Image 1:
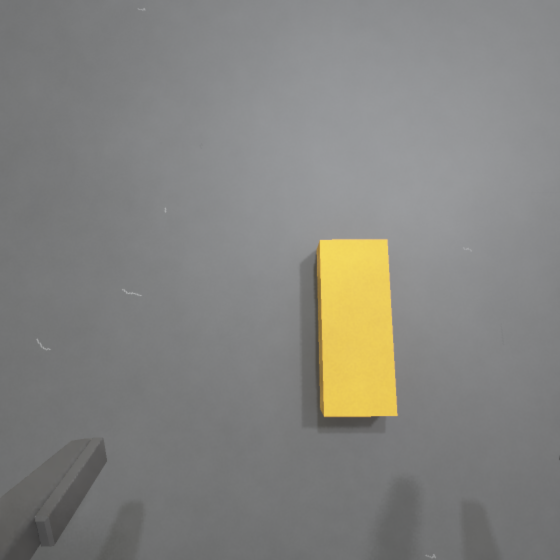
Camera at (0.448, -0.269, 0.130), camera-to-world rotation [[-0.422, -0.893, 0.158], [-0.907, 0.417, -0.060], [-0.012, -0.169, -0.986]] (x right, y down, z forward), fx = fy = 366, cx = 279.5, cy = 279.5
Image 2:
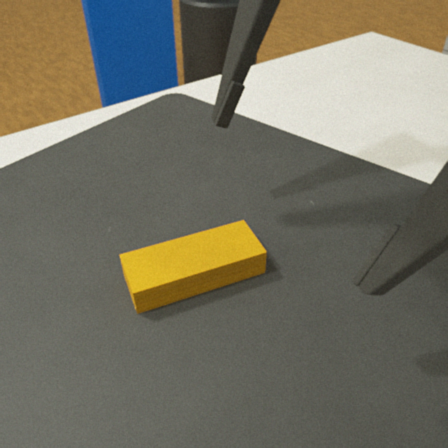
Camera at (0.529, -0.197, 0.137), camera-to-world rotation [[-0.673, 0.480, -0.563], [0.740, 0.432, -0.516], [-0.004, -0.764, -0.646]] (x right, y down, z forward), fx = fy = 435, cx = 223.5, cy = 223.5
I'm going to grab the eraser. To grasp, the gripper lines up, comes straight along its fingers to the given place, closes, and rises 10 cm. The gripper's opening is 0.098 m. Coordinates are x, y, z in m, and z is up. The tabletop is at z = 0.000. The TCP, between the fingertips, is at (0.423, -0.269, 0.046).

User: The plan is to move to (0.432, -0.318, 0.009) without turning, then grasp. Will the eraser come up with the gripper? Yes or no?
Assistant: Yes
